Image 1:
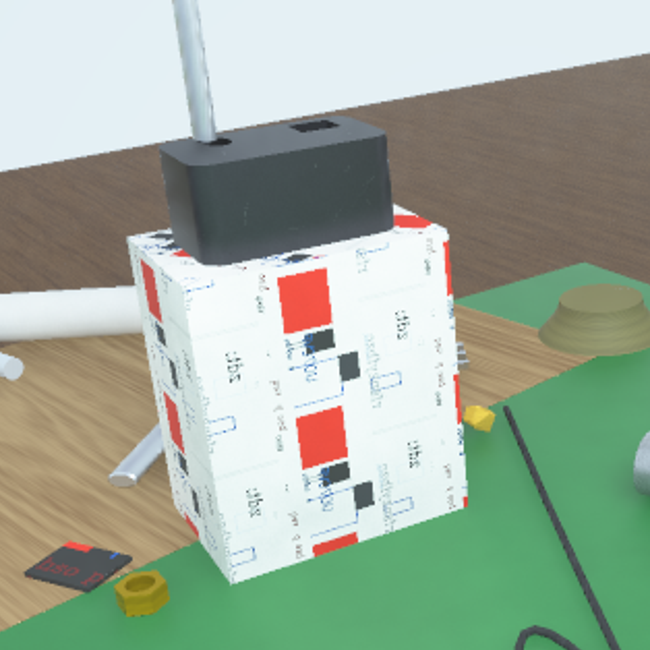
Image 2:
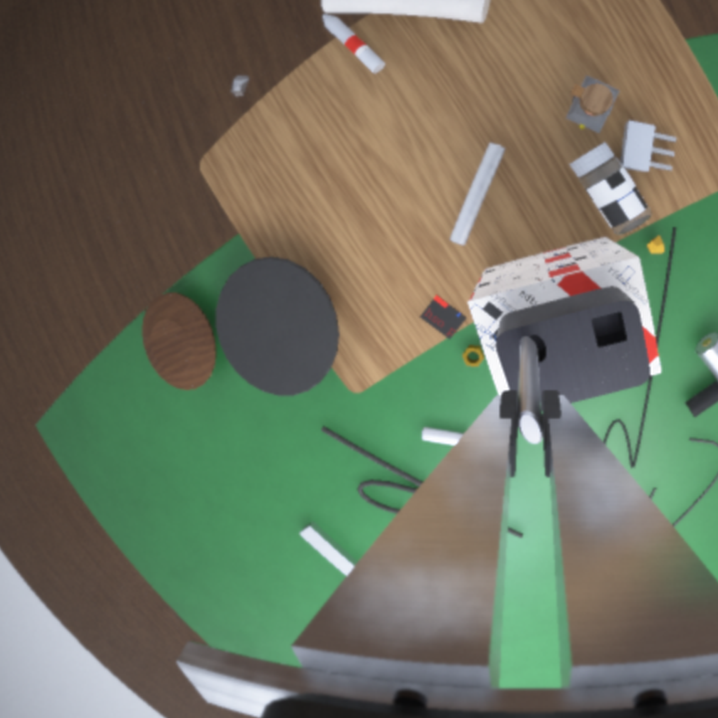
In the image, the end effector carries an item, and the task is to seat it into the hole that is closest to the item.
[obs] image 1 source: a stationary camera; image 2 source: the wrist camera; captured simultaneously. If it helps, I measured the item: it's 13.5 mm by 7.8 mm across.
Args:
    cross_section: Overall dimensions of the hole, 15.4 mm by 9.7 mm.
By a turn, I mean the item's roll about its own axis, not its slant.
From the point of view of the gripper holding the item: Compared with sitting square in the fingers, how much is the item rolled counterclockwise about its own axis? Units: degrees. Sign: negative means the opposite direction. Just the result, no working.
20
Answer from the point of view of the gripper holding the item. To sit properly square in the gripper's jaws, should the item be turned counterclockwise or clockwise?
clockwise
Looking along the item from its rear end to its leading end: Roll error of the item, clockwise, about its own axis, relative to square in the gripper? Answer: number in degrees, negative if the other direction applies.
-20
